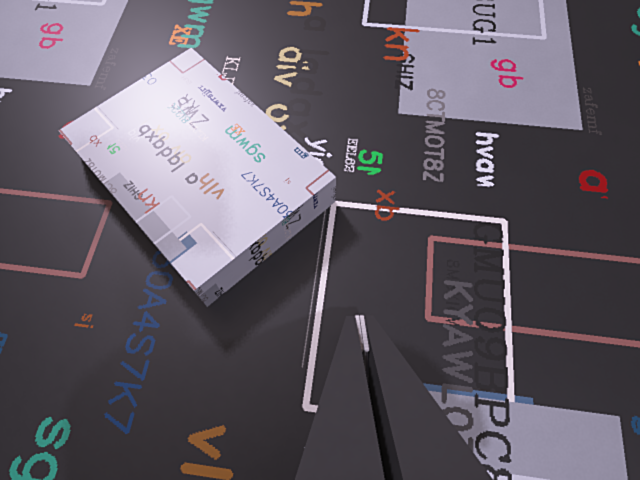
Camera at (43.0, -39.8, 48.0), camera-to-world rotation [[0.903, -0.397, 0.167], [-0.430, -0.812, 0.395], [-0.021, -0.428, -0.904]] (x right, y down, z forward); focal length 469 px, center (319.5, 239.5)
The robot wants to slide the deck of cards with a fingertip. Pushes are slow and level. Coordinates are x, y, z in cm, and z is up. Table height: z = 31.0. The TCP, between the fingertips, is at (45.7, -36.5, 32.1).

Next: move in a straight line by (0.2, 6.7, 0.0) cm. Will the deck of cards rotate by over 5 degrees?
Yes

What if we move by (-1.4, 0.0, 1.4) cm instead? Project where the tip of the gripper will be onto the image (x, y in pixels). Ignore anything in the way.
(320, 337)

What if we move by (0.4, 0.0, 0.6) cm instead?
(371, 320)

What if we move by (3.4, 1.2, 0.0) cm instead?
(426, 260)

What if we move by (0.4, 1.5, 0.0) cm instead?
(349, 287)

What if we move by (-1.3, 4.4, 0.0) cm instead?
(274, 239)
